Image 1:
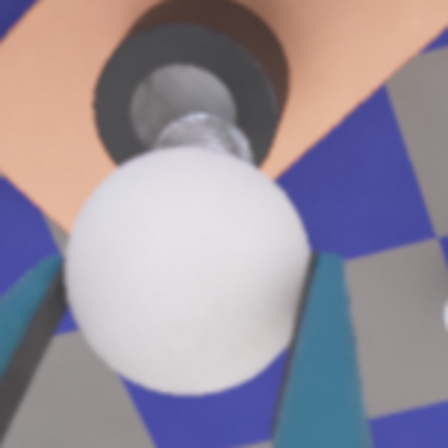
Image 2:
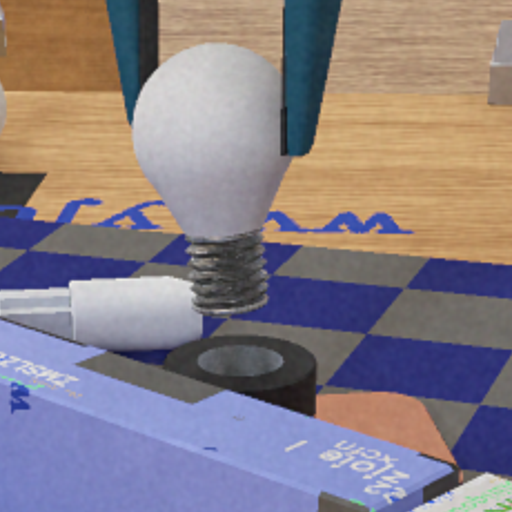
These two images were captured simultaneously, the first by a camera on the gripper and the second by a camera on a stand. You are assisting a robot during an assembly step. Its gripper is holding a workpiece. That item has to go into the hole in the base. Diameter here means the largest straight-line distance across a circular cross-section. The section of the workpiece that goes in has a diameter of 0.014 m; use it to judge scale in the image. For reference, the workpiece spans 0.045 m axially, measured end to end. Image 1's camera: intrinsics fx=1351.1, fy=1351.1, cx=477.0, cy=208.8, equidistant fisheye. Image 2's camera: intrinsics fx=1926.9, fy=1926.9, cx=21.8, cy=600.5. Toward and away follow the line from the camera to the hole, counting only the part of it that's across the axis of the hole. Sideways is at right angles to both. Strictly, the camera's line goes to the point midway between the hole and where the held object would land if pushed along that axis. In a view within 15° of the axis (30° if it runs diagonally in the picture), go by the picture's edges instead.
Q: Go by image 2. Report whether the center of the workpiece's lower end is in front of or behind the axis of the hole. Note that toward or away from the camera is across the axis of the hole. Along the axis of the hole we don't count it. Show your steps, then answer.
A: Image 2: leading end at x=230, y=305, hole at x=239, y=360
Image 1: leading end at x=202, y=159, hole at x=183, y=116
Let g be the gap along the axis, d the offset away from image 2's camera, and s the offset to the right in image 2
s ≈ -1.8 mm
In image 2 it looks 9.7 mm out along the axis: 0.93 g + 0.36 d = 9.7
In image 1 it looks 5.0 mm across the axis (right is positive): 0.9 d - 0.43 s = 5.0
Solving: g = 8.6 mm, d = 4.7 mm
Final answer: Behind
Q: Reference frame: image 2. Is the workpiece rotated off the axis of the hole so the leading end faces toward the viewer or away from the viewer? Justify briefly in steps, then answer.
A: If it were straight, the workpiece would be seen about 71° from end-on
It's seen about 75° from end-on
Its tail end leans 75 - 71 = 4° away from the viewer, so its leading end points toward the viewer
Final answer: Toward
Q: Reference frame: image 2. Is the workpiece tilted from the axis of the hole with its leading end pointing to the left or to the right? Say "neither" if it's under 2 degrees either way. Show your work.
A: Leading end at x=230, y=305
30 mm back along its center line: x=215, y=135
If it were straight, that would be at x=232, y=137
The difference has a component of 16.8 px to the left
At about 5.9 px/mm, that's 16.8 / 5.9 = 2.8 mm
Its tail end leans asin(2.8 / 30) = 5° that way, so its leading end points to the right
Final answer: Right
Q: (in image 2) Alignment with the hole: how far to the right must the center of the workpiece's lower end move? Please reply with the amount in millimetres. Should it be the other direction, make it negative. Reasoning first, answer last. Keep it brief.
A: Leading end at x=230, y=305, hole at x=239, y=360
Gap along the axis ≈ 8.6 mm
Pushed straight in, it lands at x=230, y=351
Its miss has a component of 10.0 px to the left
Scale that way ≈ 5.65 px/mm
Offset = 10.0 / 5.65 = 1.8 mm
Final answer: 1.8
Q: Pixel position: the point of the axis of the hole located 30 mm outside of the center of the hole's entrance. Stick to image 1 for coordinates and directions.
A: x=136, y=210
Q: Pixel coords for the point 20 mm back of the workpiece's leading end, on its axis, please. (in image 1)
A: x=193, y=226
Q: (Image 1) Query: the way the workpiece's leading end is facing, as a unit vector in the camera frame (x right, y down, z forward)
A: [-0.13, -0.45, 0.89]
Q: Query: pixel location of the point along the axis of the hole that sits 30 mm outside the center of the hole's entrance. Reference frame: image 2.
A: x=242, y=194
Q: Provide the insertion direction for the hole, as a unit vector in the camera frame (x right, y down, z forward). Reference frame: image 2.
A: [0.04, 0.88, 0.47]
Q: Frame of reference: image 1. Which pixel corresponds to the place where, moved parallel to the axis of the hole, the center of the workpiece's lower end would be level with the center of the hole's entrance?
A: x=213, y=134
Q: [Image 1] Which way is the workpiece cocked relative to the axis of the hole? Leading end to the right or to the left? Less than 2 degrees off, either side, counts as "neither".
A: Left
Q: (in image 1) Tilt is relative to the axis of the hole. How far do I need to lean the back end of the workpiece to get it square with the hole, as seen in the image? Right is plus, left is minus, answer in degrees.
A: -6°
